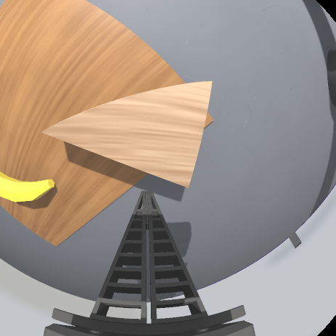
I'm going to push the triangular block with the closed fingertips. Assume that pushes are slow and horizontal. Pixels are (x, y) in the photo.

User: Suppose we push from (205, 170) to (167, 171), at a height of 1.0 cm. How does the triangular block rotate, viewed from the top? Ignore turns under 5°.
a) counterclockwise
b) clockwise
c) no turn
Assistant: b
